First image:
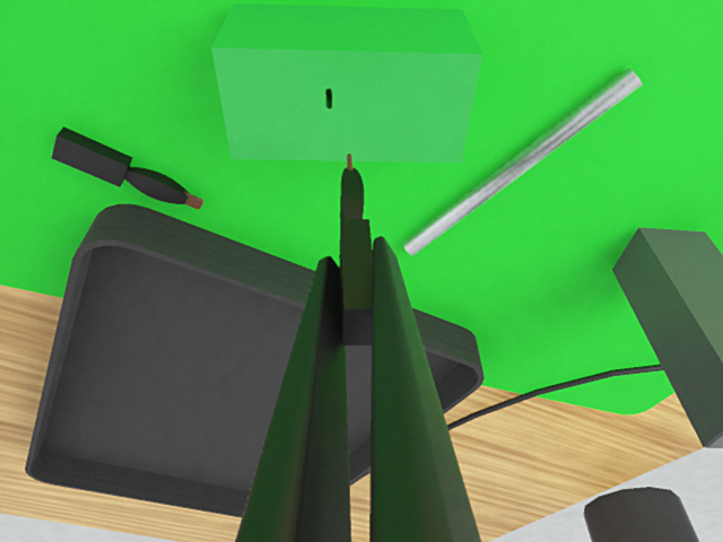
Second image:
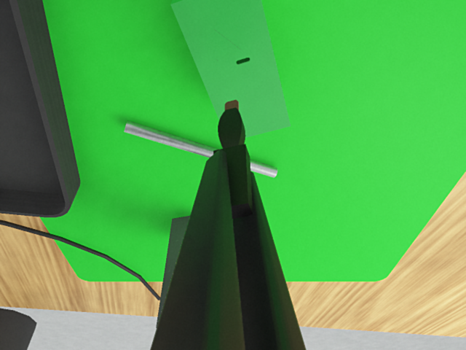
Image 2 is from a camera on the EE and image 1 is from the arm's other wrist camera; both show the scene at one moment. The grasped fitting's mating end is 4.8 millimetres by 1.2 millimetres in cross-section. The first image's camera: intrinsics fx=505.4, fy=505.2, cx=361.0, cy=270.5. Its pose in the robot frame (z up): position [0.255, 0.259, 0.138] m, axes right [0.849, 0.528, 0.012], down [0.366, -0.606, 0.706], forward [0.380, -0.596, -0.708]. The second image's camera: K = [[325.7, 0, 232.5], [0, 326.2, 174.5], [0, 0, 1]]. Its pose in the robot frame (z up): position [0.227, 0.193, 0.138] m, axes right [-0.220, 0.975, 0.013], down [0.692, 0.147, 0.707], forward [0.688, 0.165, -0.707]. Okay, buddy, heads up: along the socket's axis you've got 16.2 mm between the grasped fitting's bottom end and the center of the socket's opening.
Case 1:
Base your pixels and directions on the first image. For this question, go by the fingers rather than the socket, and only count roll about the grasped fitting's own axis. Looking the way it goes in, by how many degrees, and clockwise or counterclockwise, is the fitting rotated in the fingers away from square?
It's rotated 30° clockwise away from square.
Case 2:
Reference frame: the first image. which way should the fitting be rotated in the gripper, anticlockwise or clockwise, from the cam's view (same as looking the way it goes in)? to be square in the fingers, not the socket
anticlockwise
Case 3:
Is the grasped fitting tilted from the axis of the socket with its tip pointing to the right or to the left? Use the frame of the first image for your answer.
left
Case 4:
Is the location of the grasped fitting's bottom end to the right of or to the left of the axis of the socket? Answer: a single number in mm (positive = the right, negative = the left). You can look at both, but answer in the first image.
+5.0
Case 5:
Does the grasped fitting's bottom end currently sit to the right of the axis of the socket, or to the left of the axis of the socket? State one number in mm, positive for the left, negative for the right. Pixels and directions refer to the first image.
-5.0
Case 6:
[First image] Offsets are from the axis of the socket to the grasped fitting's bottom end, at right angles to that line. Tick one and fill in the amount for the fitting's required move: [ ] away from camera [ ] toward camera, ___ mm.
Toward camera, 5.7 mm
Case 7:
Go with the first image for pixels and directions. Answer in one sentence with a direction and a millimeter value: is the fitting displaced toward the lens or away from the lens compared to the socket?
It is displaced 5.7 mm away from the lens.
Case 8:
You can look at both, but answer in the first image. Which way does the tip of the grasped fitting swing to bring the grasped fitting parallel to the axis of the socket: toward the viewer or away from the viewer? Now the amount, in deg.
away, 1°
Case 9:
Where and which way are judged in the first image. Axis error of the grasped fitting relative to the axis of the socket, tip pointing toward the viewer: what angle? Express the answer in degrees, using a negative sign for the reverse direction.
+1
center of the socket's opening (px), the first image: (328, 99)
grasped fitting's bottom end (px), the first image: (348, 160)
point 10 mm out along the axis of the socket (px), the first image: (327, 120)
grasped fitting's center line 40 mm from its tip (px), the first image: (357, 303)
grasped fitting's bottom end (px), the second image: (231, 101)
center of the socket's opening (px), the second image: (243, 61)
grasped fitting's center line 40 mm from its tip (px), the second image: (232, 196)
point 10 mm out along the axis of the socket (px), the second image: (244, 74)
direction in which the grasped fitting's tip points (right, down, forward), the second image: [-0.01, -0.74, 0.67]
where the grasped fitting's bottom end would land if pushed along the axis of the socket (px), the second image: (231, 77)
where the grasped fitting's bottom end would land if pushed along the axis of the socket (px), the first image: (349, 123)
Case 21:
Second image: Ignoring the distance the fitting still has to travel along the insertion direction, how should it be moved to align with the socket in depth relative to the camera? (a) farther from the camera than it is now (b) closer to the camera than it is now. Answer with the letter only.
b
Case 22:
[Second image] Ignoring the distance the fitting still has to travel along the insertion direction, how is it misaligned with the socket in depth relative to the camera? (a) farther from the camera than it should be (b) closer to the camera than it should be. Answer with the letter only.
a
